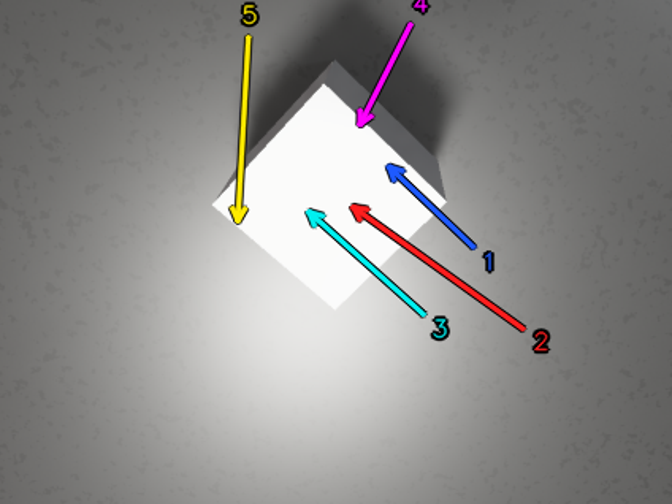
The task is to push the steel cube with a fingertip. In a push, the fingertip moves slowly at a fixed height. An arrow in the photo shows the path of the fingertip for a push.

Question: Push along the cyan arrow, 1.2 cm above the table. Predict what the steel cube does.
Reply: It slides, and turns clockwise by about 35° (seen from above).
